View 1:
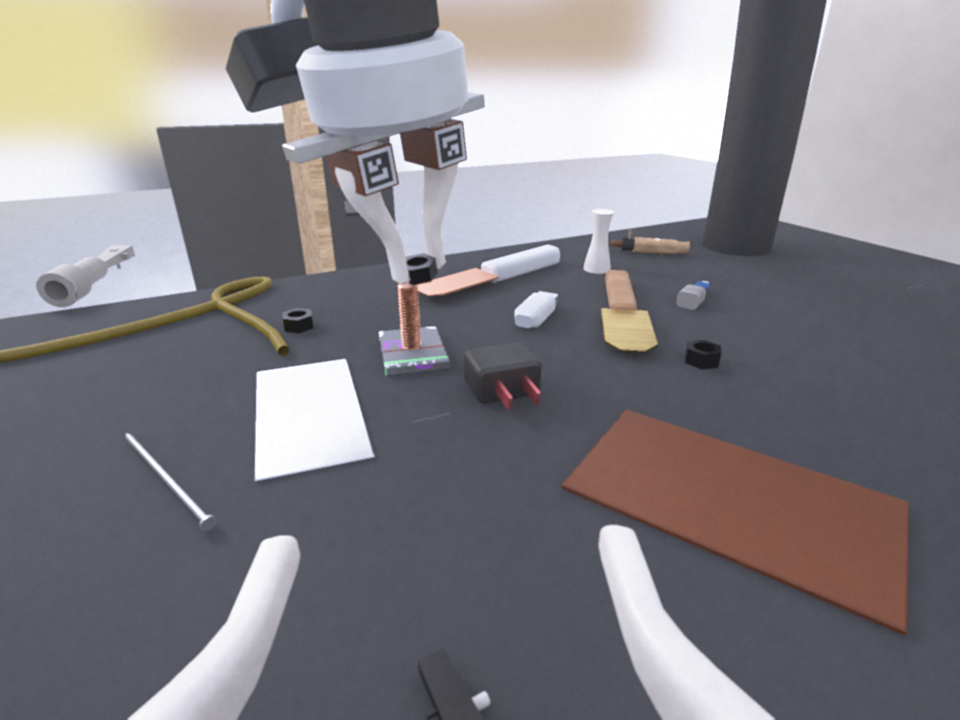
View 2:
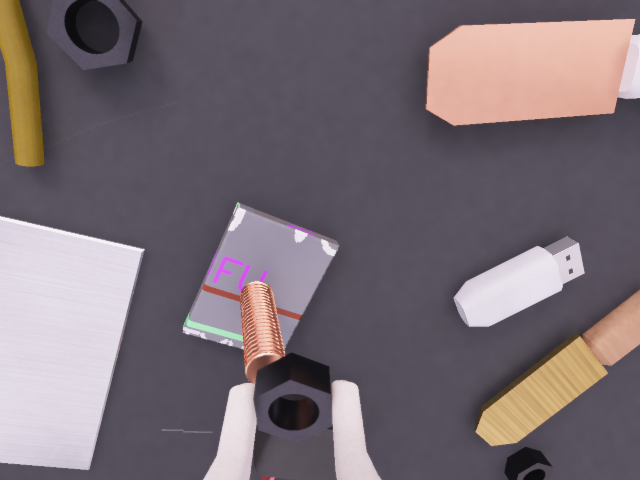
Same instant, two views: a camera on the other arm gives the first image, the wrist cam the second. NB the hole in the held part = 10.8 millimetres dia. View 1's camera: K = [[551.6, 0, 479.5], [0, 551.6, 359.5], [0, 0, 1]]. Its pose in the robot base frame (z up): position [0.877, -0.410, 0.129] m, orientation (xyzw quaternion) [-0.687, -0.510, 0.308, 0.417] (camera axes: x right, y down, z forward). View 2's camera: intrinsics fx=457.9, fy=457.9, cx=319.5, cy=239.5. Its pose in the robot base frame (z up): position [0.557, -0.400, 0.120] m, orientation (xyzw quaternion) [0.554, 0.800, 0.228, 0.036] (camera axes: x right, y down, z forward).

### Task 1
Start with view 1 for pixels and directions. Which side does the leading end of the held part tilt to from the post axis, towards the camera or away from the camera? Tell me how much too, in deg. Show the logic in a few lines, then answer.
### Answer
If it were straight, the held part would be seen about 71° from end-on
It's seen about 63° from end-on
Its tail end leans 71 - 63 = 8° towards the camera, so its leading end points away from the camera
So: away, 8°
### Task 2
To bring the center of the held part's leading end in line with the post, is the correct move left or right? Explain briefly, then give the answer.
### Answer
Leading end at (419, 277), post at (407, 284)
Gap along the axis ≈ 3.2 mm
Pushed straight on, it lands at (420, 283)
Its miss has a component of 12.4 px right
Scale that way ≈ 2.04 px/mm
Offset = 12.4 / 2.04 = 6.1 mm
So: left
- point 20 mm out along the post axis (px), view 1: (405, 244)
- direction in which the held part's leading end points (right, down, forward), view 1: [0.10, 0.80, 0.59]
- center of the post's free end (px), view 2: (266, 370)
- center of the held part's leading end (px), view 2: (294, 383)
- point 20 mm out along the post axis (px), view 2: (276, 440)
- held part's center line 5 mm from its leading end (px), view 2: (294, 399)
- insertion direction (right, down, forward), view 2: [-0.19, -0.40, 0.89]
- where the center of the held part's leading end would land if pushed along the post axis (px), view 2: (292, 373)
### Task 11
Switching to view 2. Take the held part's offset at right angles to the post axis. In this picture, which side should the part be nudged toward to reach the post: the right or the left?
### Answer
It should be nudged toward the left.
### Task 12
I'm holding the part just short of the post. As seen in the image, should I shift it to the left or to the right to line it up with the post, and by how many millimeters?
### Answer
To the left, 5.8 mm
